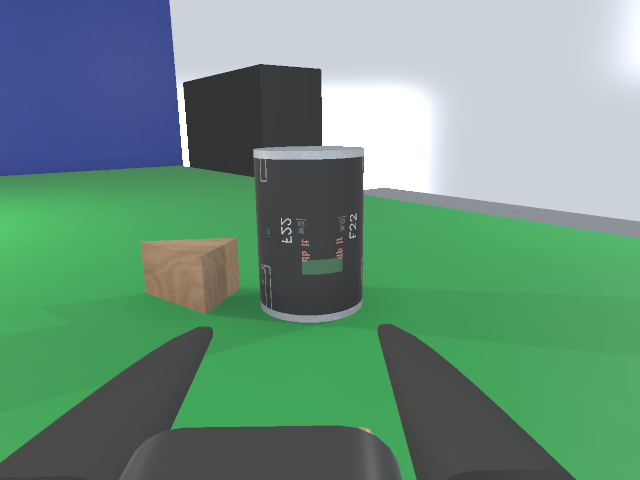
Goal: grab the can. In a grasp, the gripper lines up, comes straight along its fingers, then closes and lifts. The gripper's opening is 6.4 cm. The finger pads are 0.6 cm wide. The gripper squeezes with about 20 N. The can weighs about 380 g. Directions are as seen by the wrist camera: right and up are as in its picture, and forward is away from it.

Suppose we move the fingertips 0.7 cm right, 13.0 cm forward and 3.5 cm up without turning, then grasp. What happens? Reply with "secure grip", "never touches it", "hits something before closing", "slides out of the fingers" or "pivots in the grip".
hits something before closing
